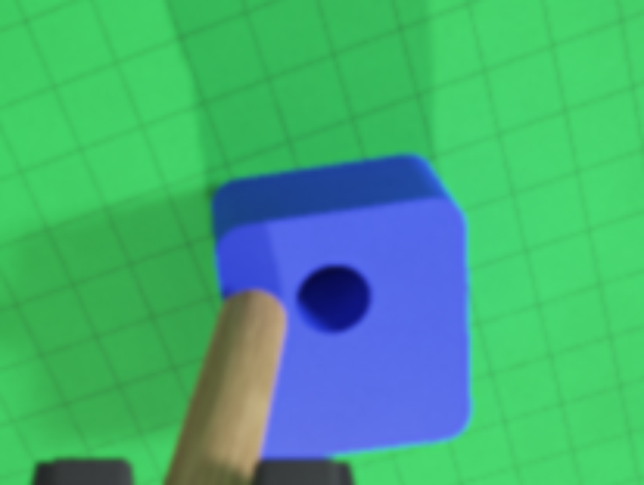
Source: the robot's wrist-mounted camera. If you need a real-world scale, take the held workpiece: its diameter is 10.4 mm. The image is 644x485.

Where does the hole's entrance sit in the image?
[333, 299]
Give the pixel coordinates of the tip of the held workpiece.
[252, 320]
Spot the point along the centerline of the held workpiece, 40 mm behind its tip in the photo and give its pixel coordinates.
[213, 467]
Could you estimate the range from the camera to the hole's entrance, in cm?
16.2 cm
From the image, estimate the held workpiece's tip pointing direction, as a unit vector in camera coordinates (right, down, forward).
[0.17, -0.49, 0.85]
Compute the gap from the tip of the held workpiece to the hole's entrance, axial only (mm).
2.0 mm
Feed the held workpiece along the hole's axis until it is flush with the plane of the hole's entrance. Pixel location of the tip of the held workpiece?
[251, 314]
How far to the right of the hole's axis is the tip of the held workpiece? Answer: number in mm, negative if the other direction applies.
-12.6
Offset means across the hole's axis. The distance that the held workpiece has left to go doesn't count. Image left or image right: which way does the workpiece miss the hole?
Image left
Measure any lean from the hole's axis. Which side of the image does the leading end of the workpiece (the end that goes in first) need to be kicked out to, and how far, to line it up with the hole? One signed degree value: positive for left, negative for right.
10.0°
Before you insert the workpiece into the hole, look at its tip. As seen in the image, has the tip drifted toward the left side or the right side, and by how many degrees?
The right side, 10.0 degrees
